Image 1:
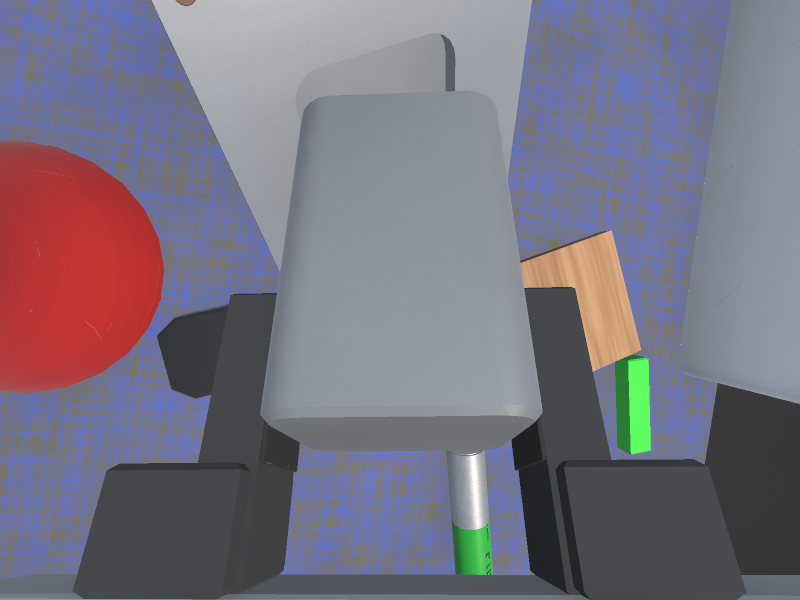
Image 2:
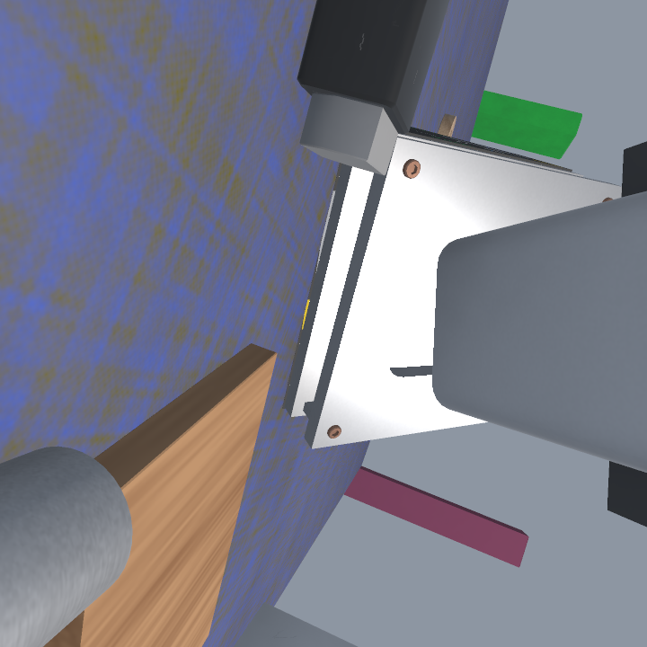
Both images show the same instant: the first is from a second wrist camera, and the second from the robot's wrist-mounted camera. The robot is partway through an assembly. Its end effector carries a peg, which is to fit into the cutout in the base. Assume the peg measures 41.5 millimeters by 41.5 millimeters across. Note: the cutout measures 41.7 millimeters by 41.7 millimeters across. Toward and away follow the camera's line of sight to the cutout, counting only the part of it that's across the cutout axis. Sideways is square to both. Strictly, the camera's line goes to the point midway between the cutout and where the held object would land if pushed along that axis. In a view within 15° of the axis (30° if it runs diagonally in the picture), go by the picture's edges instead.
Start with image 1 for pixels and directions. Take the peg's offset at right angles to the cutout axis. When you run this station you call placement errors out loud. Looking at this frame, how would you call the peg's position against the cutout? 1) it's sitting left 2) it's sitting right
1
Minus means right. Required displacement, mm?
-2.0 mm
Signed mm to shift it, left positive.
-2.0 mm
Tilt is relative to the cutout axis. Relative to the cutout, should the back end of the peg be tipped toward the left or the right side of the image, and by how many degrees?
Toward the right side, 29.0 degrees
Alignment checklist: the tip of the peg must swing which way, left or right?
left
